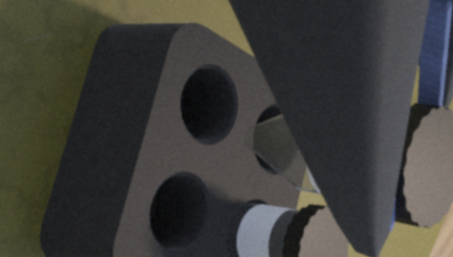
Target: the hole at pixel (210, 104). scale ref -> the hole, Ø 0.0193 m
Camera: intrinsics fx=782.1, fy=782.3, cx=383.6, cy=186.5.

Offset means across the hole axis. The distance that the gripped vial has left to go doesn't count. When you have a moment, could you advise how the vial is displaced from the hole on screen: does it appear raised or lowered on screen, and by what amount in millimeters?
Lowered, 7 mm

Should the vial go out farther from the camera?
Yes

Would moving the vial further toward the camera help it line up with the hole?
No

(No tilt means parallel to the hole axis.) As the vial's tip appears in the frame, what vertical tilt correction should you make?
Tip tilted down

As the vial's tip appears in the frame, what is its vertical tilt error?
Tip tilted up

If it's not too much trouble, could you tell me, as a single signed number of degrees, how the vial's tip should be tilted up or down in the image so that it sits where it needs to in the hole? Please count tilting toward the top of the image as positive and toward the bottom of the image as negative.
-3°
